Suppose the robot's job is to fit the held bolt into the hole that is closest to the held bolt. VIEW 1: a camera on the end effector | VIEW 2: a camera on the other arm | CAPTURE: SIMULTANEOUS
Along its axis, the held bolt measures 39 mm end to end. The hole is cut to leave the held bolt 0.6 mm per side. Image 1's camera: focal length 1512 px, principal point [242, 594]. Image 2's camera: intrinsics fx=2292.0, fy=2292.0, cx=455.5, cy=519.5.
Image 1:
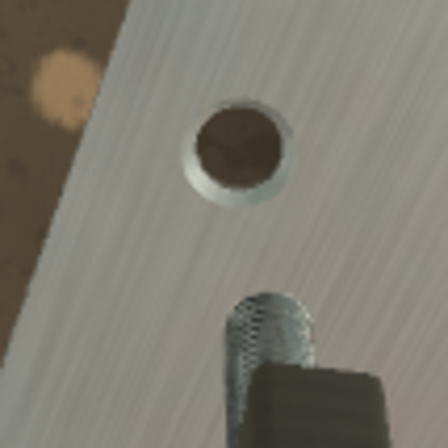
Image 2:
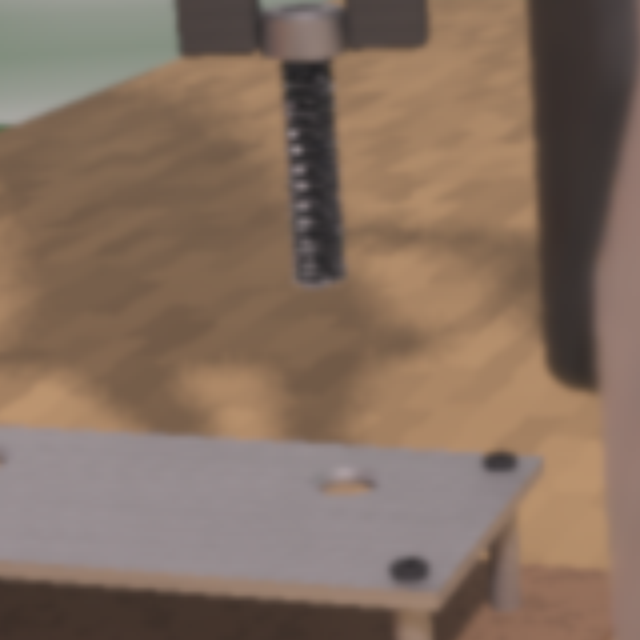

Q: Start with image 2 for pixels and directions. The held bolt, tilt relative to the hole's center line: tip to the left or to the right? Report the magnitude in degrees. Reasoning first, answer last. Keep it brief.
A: Tip at [320, 281]
30 mm back along its center line: [306, 71]
If it were straight, that would be at [306, 71]
The difference has a component of 0.0 px to the right
At about 7.19 px/mm, that's 0.0 / 7.19 = 0.0 mm
Its back end leans asin(0.0 / 30) = 0° that way
So: 0°

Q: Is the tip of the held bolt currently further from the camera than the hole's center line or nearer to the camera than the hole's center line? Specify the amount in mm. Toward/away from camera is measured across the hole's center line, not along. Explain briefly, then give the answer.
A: Image 2: tip at [320, 281], hole at [346, 480]
Image 1: tip at [268, 328], hole at [239, 154]
Let g be the gap along the axis, d the offset away from image 2's camera, and s the offset to the right in image 2
s ≈ -1.9 mm
In image 2 it looks 28.9 mm out along the axis: 0.94 g + 0.33 d = 28.9
In image 1 it looks 2.2 mm across the axis (right is positive): -1.0 d + 0.05 s = 2.2
Solving: g = 31.6 mm, d = -2.3 mm
So: 2.3 mm nearer

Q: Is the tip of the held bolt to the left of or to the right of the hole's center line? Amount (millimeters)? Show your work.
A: Tip at [320, 281], hole at [346, 480]
Gap along the axis ≈ 31.4 mm
Pushed straight in, it lands at [334, 486]
Its miss has a component of 12.6 px to the left
Scale that way ≈ 6.71 px/mm
Offset = 12.6 / 6.71 = 1.9 mm
So: 1.9 mm left
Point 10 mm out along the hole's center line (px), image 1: [240, 198]
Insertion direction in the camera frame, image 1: [-0.01, -0.65, 0.76]
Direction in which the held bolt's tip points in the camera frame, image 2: [0.04, 0.93, 0.35]
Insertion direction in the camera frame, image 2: [0.04, 0.93, 0.35]
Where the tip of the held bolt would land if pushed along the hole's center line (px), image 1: [260, 171]
